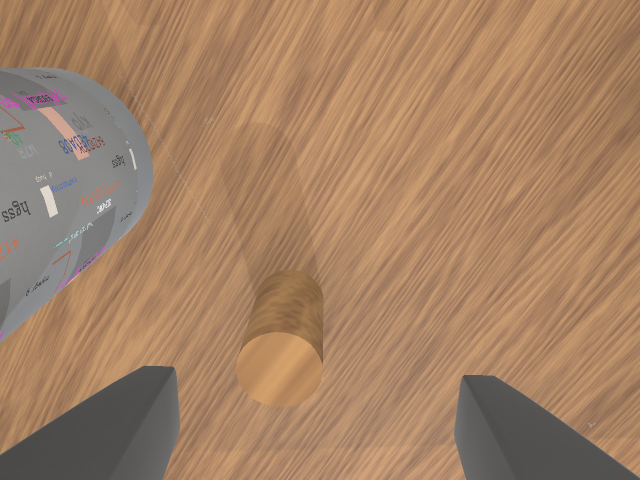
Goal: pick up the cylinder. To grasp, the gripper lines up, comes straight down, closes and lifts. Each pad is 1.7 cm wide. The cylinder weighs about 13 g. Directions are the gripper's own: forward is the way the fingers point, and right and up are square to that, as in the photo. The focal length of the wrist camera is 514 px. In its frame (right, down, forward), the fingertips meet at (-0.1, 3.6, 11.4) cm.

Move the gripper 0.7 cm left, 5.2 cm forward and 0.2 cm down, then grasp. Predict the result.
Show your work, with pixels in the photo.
Open fingertips: (201, 302) and (395, 307)
Their height above the table: 2.3 cm
Way in: clear.
The fingers overlap it by 2.2 cm from their tips.
Width at the pads: 2.4 cm
Once gripped, the pads press on it head-on.
Weight: about 13 g
Center of mass: (285, 331), 0.8 cm horizontally from the middle of where it's gripped
The pads can hold that.
Answer: It's held firmly, and lifts cleanly.

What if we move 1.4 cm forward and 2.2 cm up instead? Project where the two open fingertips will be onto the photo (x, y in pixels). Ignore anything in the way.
(188, 280) and (453, 288)

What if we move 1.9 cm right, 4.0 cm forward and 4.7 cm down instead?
(278, 445) and (468, 451)
